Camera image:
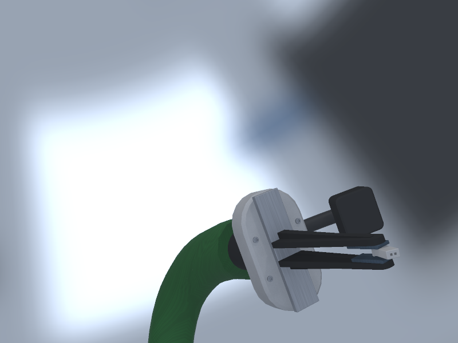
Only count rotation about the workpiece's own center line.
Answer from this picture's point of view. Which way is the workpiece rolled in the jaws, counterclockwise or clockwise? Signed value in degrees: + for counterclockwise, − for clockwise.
-9
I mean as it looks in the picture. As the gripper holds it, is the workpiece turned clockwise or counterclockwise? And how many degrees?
clockwise, 9 degrees
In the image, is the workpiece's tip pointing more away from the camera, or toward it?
toward
